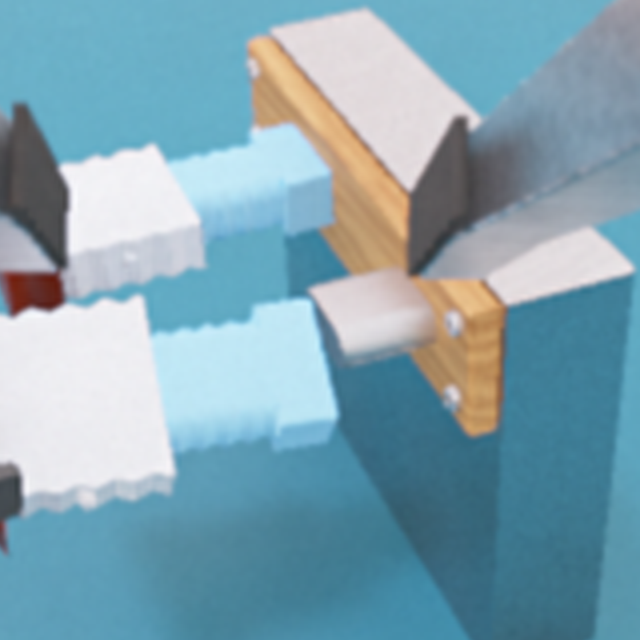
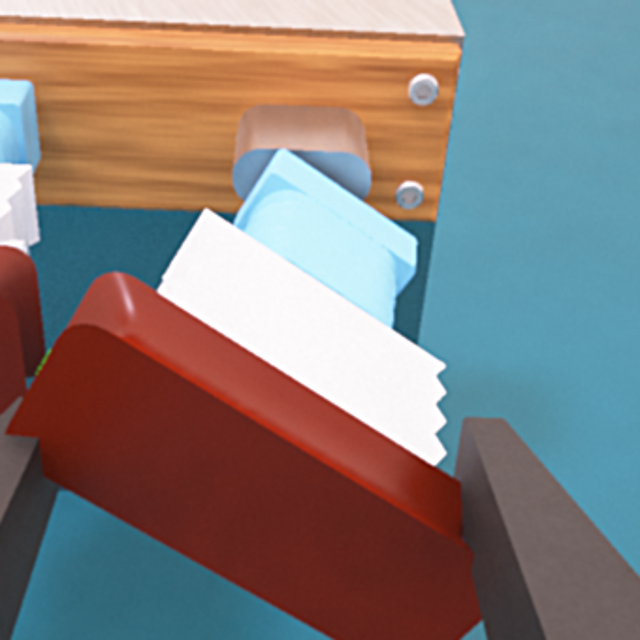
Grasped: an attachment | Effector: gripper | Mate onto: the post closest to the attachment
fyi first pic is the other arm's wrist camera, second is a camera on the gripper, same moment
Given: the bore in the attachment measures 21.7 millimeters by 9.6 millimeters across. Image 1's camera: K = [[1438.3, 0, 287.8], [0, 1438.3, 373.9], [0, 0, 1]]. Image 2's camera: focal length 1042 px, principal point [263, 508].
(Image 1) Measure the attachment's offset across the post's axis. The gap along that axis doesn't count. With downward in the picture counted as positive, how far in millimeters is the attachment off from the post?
+7.7 mm
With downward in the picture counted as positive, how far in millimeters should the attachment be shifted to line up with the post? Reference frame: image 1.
-7.7 mm
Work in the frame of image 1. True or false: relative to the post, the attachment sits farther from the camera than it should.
True
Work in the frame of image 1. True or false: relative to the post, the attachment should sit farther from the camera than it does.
False
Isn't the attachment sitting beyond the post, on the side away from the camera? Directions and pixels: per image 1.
Yes
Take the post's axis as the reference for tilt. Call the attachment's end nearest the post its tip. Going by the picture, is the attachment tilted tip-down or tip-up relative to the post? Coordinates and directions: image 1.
tip-down
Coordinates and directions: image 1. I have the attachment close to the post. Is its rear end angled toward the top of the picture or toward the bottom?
Top
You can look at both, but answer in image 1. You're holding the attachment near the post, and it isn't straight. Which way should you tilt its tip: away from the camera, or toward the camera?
away
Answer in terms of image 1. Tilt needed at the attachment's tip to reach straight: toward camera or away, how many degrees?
Away, 3°
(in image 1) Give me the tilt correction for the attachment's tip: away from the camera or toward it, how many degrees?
Away from the camera, 3°
